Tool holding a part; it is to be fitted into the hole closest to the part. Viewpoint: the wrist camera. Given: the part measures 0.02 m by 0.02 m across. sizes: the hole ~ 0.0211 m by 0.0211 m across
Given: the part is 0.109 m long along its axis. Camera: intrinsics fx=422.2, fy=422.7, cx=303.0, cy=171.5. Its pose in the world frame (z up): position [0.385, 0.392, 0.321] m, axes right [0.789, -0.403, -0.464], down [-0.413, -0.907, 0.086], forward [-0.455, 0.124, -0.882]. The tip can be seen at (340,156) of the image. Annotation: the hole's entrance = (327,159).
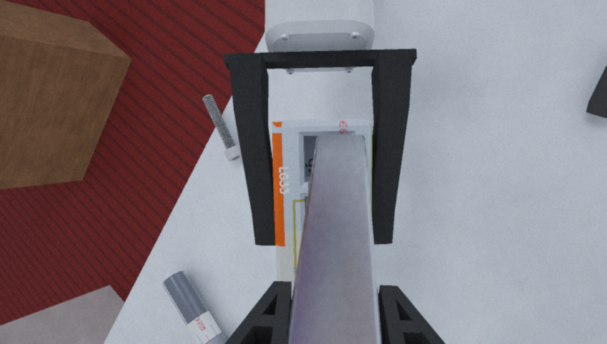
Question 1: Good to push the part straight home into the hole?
Not yet. Tilt the part's back end 4° right and 21° up in the image, pivoting on its tip. Move the part 5.4 mm left and 2.4 mm down in the image. Then slide it straight in.

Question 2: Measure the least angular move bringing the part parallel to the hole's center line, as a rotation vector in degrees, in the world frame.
[-15, 12, 9]

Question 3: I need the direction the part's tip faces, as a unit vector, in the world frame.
[-0.12, 0.51, -0.85]

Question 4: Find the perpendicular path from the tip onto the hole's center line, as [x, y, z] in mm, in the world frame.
[-5.5, 0.2, 2.3]

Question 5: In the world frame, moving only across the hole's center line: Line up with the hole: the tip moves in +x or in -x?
-x

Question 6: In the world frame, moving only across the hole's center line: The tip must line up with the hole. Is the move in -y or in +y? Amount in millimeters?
+y, 0.2 mm

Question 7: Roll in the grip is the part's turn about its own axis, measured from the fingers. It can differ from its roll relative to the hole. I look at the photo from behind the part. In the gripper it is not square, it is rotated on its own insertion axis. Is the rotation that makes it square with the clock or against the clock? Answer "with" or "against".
with

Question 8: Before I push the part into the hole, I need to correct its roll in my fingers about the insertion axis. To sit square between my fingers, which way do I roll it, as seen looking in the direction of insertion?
Clockwise

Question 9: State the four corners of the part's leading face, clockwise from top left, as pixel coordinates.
(316,134), (365,134), (363,176), (317,176)

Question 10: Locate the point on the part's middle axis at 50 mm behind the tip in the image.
(338,226)

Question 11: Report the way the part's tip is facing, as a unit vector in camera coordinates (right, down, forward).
[0.09, -0.49, 0.87]

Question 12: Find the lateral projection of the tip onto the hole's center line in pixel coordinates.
(327,161)

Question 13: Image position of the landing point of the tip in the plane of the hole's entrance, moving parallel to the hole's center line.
(339,154)

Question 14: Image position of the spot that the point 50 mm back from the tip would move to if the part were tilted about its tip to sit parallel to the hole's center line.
(349,174)
